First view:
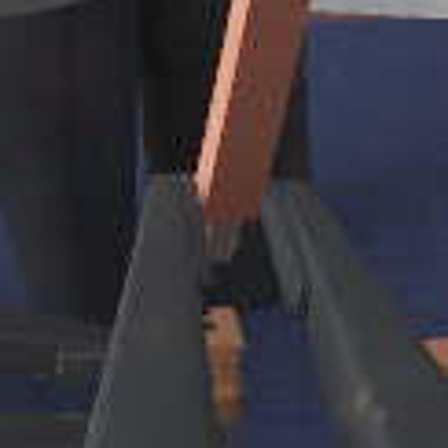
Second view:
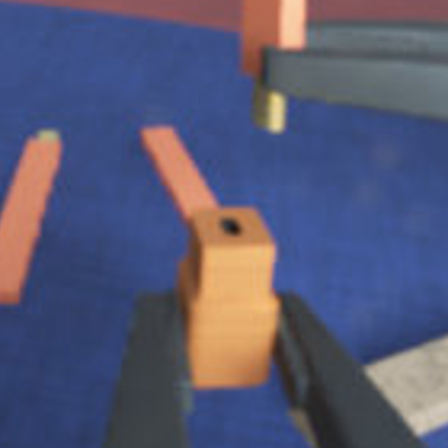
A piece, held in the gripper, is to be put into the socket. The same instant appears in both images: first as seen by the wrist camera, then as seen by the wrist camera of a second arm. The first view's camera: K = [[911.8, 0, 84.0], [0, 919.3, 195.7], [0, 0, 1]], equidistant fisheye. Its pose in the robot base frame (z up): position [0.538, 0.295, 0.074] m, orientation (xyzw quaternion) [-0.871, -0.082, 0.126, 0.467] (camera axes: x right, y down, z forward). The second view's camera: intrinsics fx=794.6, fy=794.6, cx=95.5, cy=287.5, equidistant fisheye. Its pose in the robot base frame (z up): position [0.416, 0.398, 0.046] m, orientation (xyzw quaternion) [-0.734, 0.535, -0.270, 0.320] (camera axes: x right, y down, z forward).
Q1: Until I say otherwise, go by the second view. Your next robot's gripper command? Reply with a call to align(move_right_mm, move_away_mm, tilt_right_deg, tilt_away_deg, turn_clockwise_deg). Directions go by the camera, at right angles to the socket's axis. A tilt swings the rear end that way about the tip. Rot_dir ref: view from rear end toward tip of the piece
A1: align(-4.0, -0.9, 1, -4, 20)
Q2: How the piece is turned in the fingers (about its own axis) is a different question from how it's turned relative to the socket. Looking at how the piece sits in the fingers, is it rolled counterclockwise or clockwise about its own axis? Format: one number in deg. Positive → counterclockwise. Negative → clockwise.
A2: +24
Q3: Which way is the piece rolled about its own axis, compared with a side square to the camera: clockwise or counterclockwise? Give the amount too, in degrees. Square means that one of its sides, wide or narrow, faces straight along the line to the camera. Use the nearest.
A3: Unclear from this view: probably between 12 degrees counterclockwise and 47 degrees counterclockwise. I'd look again from closer, or from another side.
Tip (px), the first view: (213, 257)
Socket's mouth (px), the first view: (196, 326)
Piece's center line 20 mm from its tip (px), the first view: (243, 132)
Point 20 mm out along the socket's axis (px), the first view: (213, 216)
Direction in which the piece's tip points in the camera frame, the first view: [-0.13, 0.87, 0.48]
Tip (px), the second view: (266, 125)
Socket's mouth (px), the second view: (230, 226)
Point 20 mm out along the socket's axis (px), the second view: (240, 95)
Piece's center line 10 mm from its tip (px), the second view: (270, 55)
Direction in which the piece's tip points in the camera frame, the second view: [0.00, 0.91, 0.42]
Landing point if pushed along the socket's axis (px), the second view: (257, 226)
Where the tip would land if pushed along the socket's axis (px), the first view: (199, 342)
